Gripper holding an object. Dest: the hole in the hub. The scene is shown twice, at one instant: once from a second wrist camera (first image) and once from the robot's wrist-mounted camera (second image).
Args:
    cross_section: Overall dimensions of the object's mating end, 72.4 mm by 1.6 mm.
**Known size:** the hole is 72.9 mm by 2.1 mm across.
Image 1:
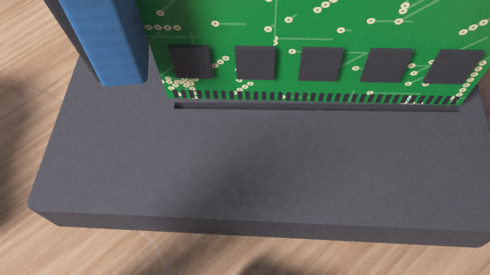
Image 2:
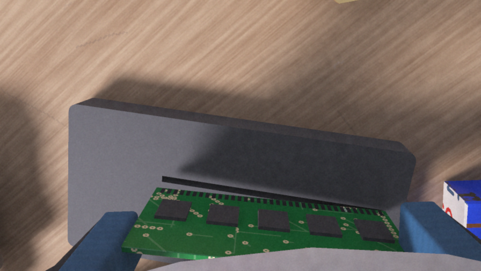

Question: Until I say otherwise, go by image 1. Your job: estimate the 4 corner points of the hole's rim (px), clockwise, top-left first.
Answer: [178, 102], [454, 105], [456, 112], [177, 108]

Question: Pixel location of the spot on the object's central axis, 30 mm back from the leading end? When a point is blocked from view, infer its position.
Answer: [328, 8]

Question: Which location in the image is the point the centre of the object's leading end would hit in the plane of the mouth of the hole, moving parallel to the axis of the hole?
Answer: [310, 107]

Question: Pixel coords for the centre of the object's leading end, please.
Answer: [311, 99]

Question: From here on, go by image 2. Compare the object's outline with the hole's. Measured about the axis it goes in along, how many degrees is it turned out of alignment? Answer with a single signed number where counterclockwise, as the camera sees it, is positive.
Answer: +2 degrees

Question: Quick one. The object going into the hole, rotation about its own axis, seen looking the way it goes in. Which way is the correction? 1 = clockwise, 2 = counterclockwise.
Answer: 1

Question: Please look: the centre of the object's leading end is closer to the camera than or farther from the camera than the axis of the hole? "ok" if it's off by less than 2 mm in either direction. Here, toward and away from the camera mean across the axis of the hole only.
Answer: ok

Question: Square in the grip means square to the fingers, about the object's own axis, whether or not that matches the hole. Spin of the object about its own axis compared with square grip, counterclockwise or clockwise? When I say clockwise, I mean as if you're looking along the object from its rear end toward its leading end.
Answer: clockwise

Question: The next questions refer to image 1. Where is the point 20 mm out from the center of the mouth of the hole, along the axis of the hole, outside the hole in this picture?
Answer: [314, 55]

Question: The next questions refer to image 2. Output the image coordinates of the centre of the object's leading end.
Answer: [270, 201]

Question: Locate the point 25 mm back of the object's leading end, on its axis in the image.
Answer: [273, 242]

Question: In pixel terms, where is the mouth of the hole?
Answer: [271, 195]

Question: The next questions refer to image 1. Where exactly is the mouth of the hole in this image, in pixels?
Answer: [310, 107]

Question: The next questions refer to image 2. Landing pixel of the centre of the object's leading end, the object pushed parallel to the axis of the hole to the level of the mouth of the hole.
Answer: [270, 196]

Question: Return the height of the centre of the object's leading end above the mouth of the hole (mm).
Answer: 4 mm
